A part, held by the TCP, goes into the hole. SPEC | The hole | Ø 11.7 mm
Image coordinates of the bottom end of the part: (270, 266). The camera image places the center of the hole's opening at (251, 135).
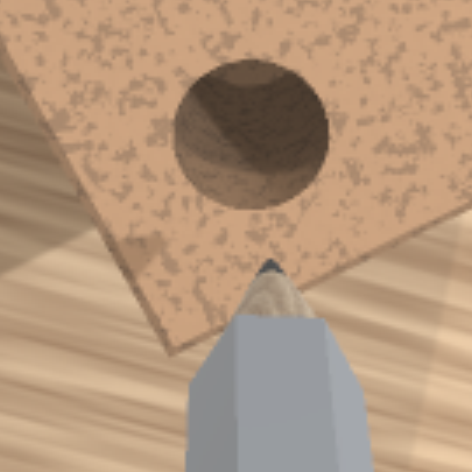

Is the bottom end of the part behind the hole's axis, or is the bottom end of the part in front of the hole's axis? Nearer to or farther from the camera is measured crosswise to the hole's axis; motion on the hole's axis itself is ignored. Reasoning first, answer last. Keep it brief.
Leading end at (270, 266), hole at (251, 135)
Gap along the axis ≈ 19.3 mm
Pushed straight in, it lands at (266, 183)
Its miss has a component of 48.8 px away from the viewer
Scale that way ≈ 12.89 px/mm
Offset = 48.8 / 12.89 = 3.8 mm
So: Behind
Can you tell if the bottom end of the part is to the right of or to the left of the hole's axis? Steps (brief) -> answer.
Leading end at (270, 266), hole at (251, 135)
Gap along the axis ≈ 19.3 mm
Pushed straight in, it lands at (266, 183)
Its miss has a component of 13.5 px to the right
Scale that way ≈ 13.46 px/mm
Offset = 13.5 / 13.46 = 1.0 mm
So: Right
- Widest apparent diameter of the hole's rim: 157 px
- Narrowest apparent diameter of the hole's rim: 150 px
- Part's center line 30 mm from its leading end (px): (278, 431)
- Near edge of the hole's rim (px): (248, 59)
